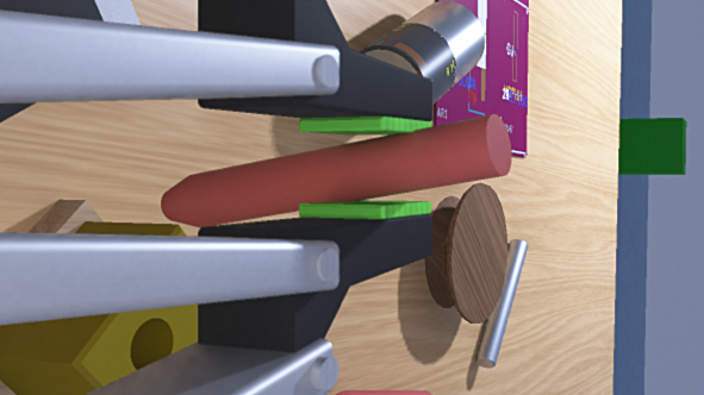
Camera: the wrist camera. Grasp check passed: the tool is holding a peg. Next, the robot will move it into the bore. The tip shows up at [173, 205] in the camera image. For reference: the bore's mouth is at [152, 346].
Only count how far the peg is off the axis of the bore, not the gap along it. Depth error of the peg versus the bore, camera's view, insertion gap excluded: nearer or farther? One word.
nearer
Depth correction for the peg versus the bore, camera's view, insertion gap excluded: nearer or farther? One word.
farther
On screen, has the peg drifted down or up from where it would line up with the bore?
Up
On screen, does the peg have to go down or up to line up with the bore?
Down
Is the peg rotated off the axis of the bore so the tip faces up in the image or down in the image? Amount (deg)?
Down, 9.2°
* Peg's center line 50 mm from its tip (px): [391, 165]
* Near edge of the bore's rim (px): [130, 347]
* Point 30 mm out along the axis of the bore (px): [269, 357]
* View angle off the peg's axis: 46.7°
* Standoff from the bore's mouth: 11.9 mm
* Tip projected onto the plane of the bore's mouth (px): [127, 204]
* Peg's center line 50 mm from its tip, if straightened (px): [393, 209]
